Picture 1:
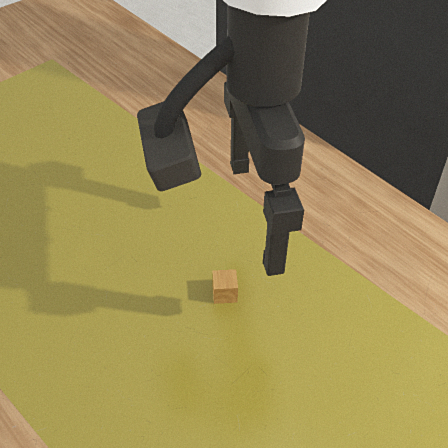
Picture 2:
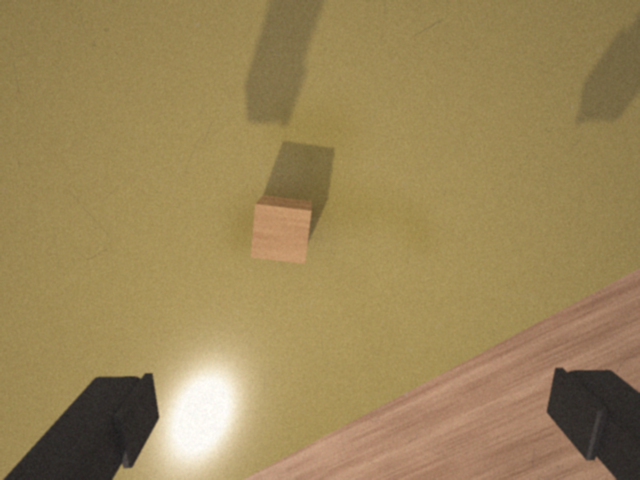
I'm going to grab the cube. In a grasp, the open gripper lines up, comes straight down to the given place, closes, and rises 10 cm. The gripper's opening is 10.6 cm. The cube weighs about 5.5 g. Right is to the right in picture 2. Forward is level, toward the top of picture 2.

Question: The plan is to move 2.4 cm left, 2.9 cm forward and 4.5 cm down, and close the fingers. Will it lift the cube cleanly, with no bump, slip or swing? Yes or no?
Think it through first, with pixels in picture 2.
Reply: Open fingertips: (131, 242) and (422, 239)
Their height above the table: 2.7 cm
Way in: clear.
Between the pads: nothing. They close 0.6 cm short of it.
Answer: No

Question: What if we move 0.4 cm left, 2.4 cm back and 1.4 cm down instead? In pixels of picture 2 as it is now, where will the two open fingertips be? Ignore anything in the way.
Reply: (170, 427) and (497, 422)

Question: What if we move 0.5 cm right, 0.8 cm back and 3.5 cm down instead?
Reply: (214, 347) and (502, 343)

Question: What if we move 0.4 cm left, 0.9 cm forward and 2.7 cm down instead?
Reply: (175, 318) and (492, 314)

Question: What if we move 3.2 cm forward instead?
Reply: (140, 282) and (572, 278)
